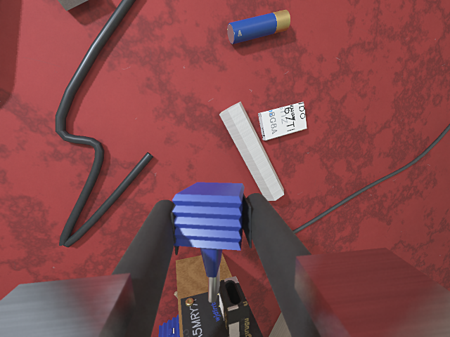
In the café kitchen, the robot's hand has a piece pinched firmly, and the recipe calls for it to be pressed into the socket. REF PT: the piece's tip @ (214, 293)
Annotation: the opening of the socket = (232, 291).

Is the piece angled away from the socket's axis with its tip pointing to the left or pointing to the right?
left

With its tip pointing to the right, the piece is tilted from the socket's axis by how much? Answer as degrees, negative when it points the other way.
-3

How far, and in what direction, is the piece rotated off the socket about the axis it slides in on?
23 degrees clockwise

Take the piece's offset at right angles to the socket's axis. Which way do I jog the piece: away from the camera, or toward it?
away

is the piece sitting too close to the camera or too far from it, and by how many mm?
too close to the camera, 1.8 mm

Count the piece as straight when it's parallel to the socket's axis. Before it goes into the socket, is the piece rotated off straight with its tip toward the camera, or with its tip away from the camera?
It's rotated with its tip toward the camera.

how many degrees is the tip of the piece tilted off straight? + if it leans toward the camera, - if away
+8°

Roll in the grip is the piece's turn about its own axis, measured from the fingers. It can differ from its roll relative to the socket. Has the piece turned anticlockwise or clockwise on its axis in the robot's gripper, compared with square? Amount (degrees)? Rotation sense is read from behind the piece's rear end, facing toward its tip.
clockwise, 12°

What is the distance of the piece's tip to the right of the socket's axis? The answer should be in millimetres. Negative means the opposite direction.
-10.1

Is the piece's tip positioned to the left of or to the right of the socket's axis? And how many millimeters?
left, 10.1 mm
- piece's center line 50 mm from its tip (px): (214, 203)
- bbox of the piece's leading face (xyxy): [208, 285, 219, 302]
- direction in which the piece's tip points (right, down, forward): [-0.01, 1.00, 0.09]
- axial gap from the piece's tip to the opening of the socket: 1.1 mm
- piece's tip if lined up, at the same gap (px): (232, 289)
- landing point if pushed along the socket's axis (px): (214, 295)
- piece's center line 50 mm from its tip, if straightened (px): (208, 208)
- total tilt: 8°
